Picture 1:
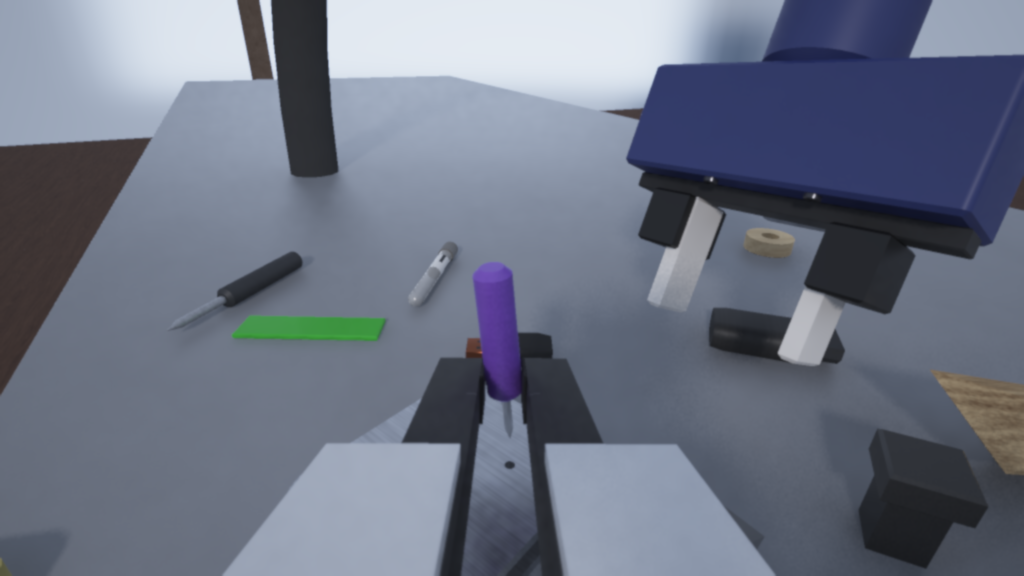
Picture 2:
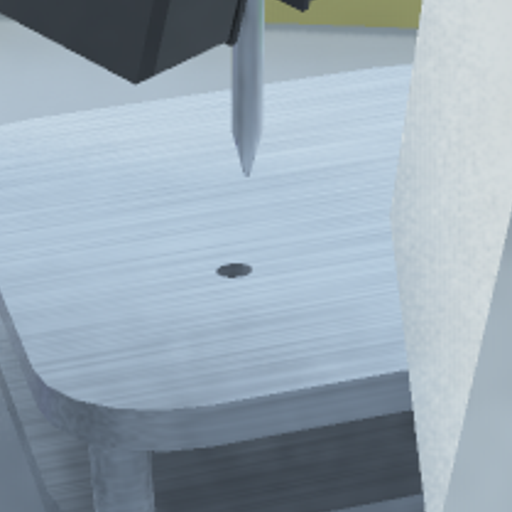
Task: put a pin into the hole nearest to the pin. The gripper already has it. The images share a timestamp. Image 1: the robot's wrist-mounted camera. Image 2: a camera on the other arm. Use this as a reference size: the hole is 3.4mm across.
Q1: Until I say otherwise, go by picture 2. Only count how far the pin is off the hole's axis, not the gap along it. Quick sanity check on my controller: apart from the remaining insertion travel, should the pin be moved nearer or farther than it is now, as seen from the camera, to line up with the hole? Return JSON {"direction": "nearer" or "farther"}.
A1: {"direction": "farther"}
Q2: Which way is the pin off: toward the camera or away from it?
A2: Toward the camera, 1.1 mm.
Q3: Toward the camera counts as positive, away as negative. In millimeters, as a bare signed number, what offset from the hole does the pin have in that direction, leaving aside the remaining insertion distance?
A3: 1.1
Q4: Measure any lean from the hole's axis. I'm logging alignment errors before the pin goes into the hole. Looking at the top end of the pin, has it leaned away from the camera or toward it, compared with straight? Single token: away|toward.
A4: away
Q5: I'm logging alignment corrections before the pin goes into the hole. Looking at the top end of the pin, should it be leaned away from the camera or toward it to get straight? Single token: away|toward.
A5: toward
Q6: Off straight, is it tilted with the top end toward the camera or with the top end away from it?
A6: Top away
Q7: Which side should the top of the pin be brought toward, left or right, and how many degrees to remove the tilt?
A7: Left, 4°
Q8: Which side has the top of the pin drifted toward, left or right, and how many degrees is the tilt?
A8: Right, 4°
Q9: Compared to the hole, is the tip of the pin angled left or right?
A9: Left.
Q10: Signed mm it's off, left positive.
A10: -1.6 mm
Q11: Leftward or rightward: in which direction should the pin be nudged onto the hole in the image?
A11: Leftward
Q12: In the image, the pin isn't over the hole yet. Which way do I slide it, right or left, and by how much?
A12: Left, 1.6 mm
